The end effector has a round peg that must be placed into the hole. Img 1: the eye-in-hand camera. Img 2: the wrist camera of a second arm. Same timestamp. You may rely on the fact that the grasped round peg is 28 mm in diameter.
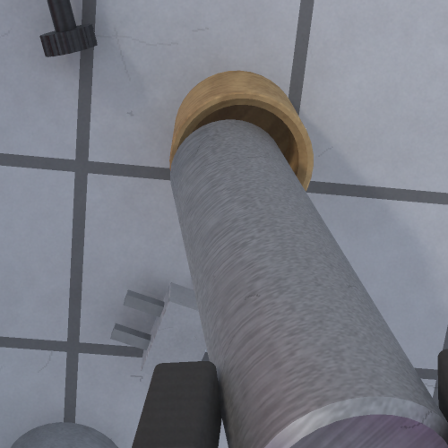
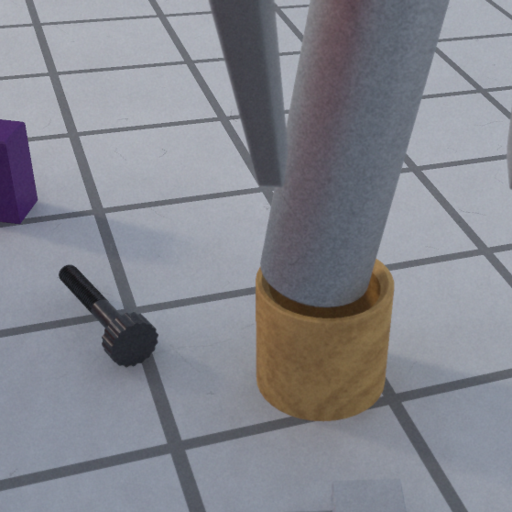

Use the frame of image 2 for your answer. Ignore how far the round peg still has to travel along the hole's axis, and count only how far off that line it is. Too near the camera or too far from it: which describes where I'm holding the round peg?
Too near the camera.
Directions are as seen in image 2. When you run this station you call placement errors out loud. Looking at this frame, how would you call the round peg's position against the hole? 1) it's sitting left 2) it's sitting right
1
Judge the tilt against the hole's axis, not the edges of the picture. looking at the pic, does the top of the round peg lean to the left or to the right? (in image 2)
right
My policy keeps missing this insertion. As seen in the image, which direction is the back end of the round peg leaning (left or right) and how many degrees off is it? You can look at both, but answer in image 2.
Right, 9 degrees
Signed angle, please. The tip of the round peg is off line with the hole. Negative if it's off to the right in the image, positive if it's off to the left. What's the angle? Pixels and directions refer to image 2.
9°
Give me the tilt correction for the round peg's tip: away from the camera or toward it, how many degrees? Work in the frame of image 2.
Toward the camera, 2°
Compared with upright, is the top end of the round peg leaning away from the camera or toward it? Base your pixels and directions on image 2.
toward
